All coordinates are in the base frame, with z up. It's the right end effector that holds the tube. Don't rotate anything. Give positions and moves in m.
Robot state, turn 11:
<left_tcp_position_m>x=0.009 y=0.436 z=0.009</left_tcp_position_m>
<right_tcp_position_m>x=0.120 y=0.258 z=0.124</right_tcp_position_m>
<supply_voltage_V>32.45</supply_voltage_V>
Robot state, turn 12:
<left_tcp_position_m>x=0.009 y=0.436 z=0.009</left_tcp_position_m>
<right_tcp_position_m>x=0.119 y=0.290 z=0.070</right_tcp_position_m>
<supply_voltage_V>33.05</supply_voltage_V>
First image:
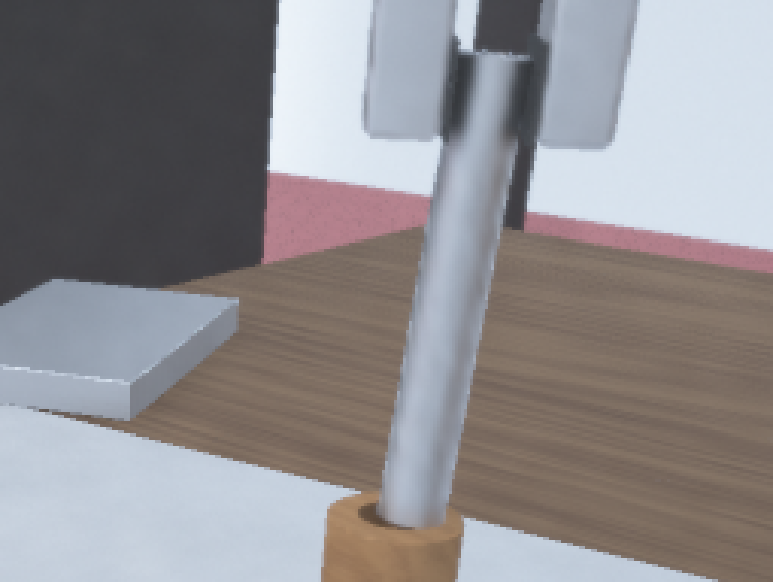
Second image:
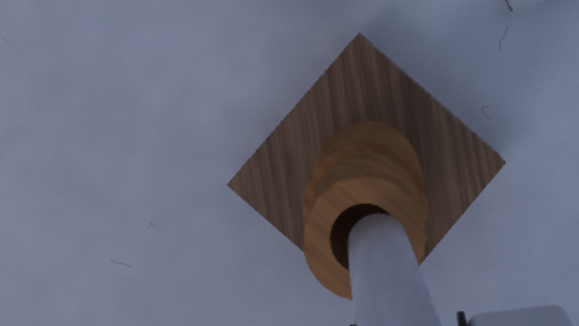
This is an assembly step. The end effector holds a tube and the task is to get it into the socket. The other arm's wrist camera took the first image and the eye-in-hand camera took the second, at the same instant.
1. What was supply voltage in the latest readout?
33.05 V
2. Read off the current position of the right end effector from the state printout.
x=0.119 y=0.290 z=0.070
